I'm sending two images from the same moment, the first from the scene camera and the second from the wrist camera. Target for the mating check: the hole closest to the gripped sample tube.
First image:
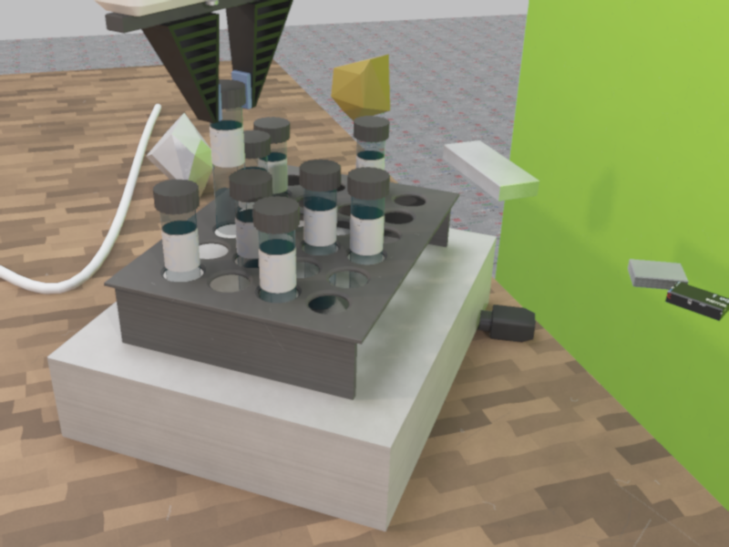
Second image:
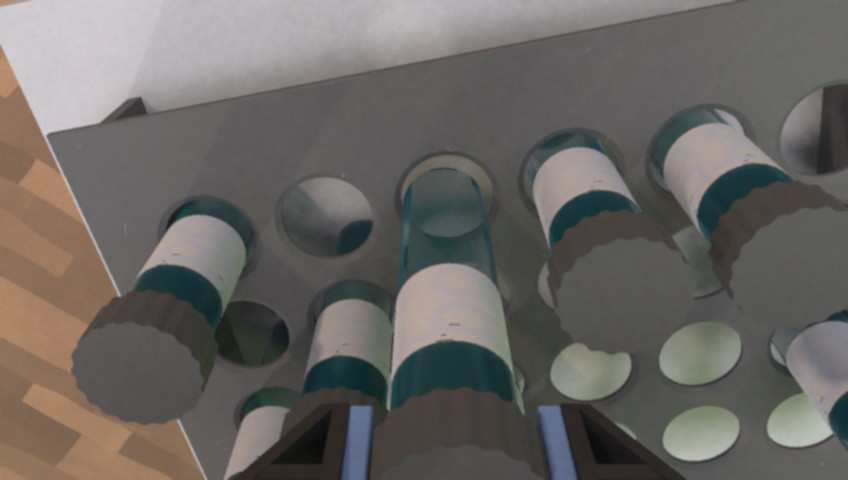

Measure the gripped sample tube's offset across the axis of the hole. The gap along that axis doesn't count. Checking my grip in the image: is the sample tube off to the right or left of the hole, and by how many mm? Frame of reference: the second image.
Left, 1 mm
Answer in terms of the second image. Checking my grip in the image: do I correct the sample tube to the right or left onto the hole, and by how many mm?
Right, 1 mm
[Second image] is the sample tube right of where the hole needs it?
no
